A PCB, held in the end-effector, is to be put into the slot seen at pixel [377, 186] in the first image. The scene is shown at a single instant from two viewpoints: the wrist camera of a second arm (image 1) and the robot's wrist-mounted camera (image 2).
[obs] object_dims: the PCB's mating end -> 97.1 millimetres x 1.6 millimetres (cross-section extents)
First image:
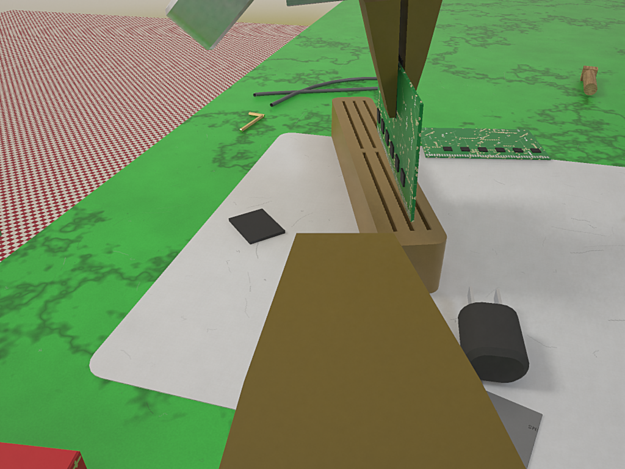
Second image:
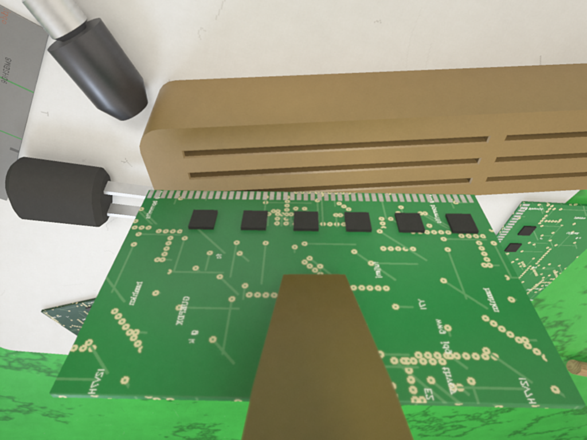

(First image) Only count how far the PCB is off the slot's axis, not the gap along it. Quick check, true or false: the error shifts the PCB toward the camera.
True

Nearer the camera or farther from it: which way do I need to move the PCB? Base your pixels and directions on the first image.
Farther from it.

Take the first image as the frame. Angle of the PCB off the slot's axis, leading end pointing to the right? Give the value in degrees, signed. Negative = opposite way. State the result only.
2

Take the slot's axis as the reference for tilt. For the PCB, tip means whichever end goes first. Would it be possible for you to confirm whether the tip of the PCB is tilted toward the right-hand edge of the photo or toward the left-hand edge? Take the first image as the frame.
It is tilted toward the right-hand edge.

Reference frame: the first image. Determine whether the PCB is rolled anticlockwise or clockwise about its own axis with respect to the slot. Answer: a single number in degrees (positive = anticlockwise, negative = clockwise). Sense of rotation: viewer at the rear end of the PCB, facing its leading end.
-1

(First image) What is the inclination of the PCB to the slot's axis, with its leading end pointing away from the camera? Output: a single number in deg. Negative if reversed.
6

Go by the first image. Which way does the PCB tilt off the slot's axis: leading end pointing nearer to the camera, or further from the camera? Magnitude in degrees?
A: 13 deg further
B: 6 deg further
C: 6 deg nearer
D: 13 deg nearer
B
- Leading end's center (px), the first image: [392, 169]
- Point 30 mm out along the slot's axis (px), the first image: [381, 138]
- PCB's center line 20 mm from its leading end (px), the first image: [394, 137]
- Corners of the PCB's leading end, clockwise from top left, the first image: [377, 131], [379, 131], [412, 219], [409, 219]
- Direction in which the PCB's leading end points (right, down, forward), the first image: [0.06, 0.78, 0.62]
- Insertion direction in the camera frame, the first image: [0.00, 0.84, 0.55]
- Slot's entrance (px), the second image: [338, 147]
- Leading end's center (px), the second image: [310, 193]
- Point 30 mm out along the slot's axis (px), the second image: [355, 213]
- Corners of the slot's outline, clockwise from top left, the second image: [190, 151], [483, 137], [480, 142], [191, 156]
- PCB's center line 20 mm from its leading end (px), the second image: [311, 241]
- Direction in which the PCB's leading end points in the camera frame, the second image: [0.02, -0.68, 0.74]
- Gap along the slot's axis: 15.4 mm
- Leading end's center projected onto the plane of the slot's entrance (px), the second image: [306, 162]
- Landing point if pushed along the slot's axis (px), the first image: [390, 194]

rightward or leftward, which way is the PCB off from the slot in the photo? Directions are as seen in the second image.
leftward

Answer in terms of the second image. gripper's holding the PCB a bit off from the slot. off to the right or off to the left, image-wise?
to the left
